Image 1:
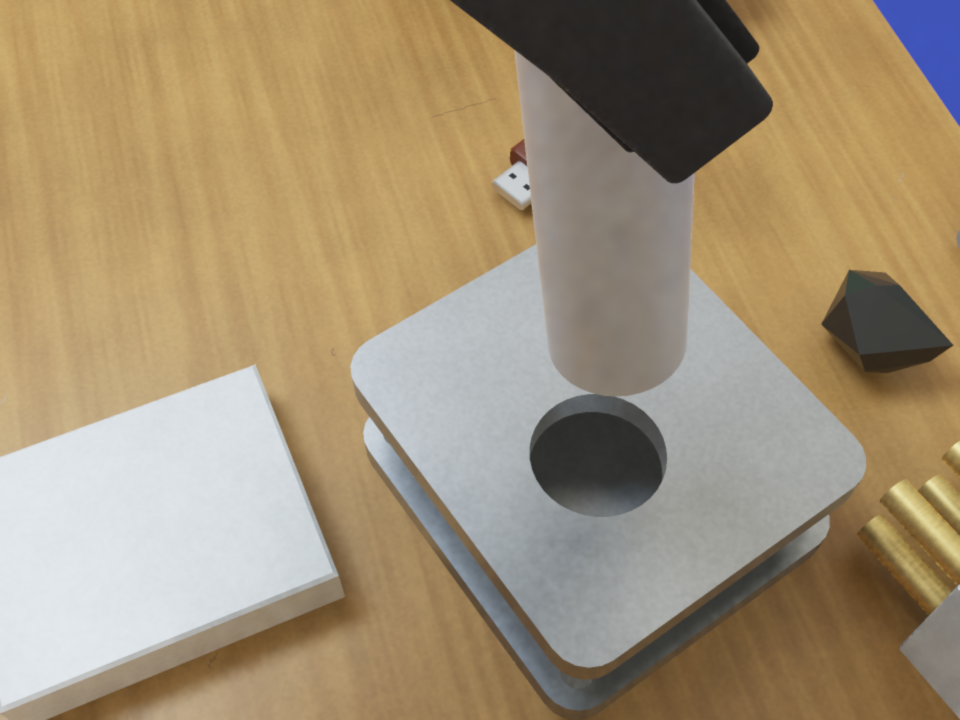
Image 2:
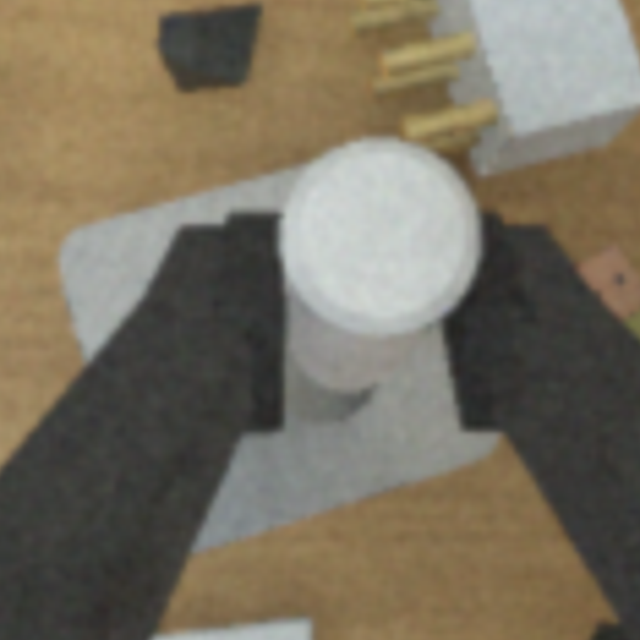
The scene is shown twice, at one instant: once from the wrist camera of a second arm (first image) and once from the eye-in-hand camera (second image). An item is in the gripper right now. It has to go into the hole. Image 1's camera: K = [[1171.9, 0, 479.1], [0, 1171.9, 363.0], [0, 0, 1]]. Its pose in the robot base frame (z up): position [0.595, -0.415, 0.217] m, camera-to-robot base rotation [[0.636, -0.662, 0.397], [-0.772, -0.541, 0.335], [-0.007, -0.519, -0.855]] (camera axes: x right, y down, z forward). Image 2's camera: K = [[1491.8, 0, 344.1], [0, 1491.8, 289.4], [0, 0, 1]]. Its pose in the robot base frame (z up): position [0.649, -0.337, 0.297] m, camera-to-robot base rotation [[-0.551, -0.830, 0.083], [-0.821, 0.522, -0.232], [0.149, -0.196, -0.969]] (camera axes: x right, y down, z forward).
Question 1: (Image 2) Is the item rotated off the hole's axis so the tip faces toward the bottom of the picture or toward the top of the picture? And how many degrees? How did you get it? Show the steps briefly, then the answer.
Tip at (348, 331)
50 mm back along its center line: (364, 284)
If it were straight, that would be at (422, 248)
The difference has a component of 36.7 px toward the bottom of the picture
At about 9.61 px/mm, that's 36.7 / 9.61 = 3.8 mm
Its top leans asin(3.8 / 50) = 4° that way, so its tip points toward the top of the picture
=> up, 4°
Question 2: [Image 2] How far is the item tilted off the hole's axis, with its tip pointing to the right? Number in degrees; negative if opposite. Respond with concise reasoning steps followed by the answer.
Tip at (348, 331)
50 mm back along its center line: (364, 284)
If it were straight, that would be at (422, 248)
The difference has a component of 57.9 px to the left
At about 9.68 px/mm, that's 57.9 / 9.68 = 6.0 mm
Its top leans asin(6.0 / 50) = 7° that way, so its tip points to the right
=> 7
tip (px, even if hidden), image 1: (617, 346)
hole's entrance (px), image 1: (598, 453)
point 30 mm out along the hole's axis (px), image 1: (618, 334)
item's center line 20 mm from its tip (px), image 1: (613, 229)
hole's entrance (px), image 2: (321, 362)
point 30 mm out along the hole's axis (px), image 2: (352, 328)
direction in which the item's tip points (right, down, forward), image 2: [-0.03, 0.12, 0.99]
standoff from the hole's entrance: 27.3 mm
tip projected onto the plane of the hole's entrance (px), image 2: (321, 361)
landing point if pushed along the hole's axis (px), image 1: (598, 453)
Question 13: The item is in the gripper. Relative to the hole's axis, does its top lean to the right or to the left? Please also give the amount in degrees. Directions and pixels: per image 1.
left, 7°
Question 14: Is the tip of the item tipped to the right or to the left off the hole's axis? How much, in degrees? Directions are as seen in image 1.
right, 7°
